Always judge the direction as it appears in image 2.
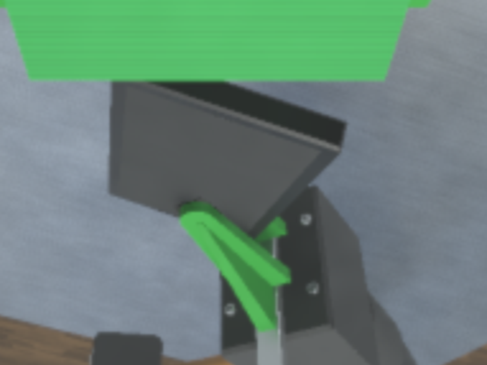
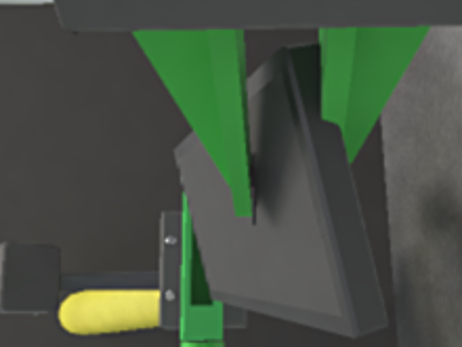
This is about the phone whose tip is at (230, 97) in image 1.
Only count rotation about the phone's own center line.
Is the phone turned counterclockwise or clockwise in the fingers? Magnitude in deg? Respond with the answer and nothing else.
counterclockwise, 14 degrees
